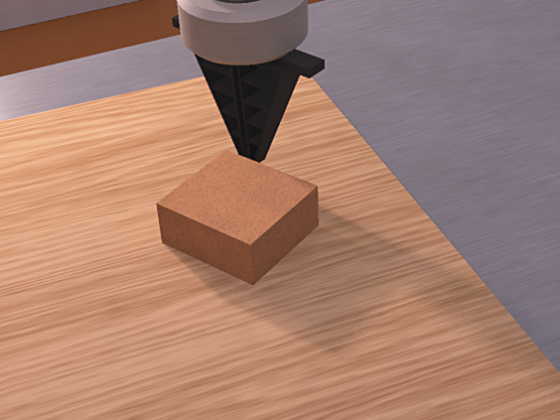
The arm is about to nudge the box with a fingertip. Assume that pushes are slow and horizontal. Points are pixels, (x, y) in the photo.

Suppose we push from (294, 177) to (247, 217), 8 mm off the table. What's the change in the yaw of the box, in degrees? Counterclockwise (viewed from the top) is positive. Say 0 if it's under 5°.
0
